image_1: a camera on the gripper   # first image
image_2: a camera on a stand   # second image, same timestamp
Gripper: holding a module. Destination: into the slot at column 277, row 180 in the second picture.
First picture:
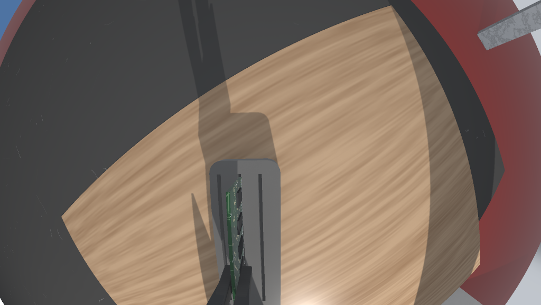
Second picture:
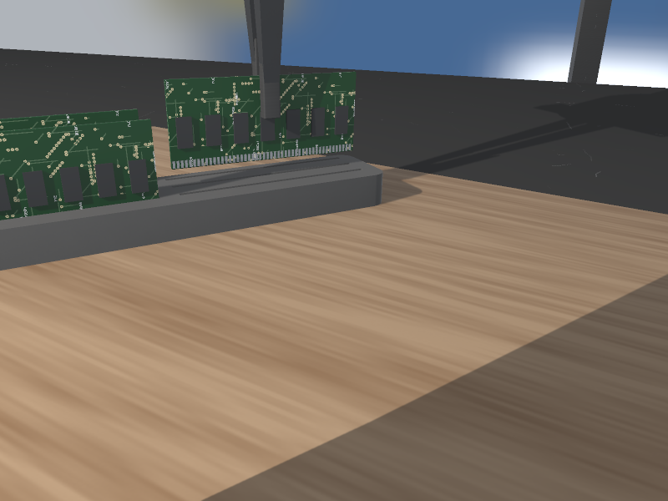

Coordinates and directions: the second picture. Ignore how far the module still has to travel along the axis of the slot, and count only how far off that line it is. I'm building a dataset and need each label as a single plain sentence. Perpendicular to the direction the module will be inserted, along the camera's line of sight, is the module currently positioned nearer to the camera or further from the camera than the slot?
It is positioned further from the camera.
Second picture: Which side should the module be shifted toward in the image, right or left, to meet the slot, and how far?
Right, 4.6 mm
